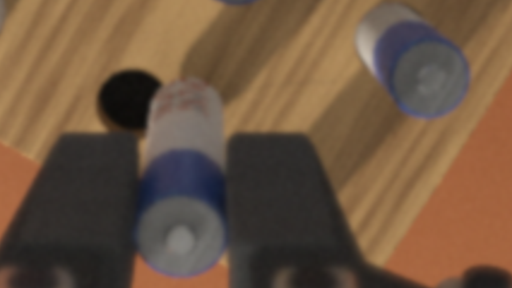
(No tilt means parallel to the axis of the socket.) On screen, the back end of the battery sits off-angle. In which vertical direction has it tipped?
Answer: Down
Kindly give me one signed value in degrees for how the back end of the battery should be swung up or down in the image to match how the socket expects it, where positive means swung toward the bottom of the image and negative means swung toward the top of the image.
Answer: -4.2°
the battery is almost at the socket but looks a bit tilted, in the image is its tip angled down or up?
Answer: its tip is angled up.
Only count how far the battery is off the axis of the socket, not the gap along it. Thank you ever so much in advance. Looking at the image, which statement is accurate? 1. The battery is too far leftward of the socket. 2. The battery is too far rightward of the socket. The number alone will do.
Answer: 2
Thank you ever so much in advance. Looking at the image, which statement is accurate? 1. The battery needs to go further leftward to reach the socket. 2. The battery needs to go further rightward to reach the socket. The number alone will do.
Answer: 1
